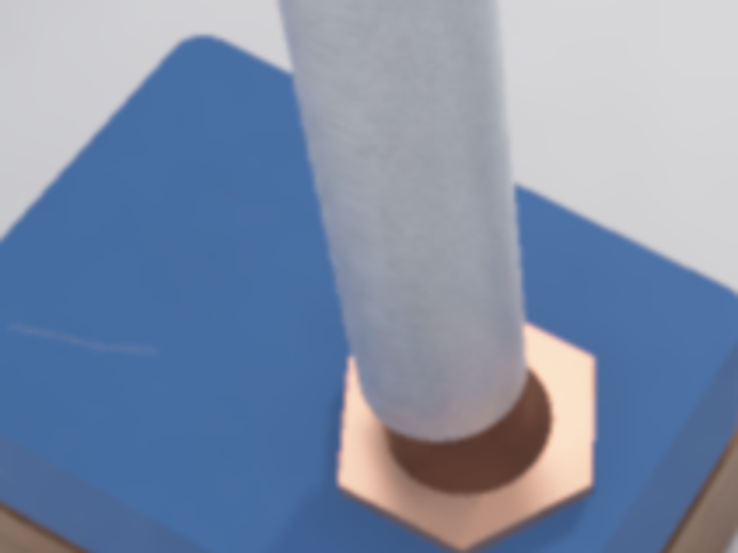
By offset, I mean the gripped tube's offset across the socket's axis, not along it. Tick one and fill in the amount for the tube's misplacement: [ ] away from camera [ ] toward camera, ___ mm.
Away from camera, 3.8 mm

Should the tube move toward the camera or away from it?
toward

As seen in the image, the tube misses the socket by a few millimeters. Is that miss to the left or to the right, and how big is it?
To the left, 2.4 mm

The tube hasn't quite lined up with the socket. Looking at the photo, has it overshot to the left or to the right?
It has overshot to the left.

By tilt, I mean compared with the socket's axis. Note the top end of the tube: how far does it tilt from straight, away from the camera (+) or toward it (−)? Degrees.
2°

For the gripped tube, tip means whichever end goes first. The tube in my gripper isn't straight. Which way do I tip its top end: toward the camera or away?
Toward the camera.
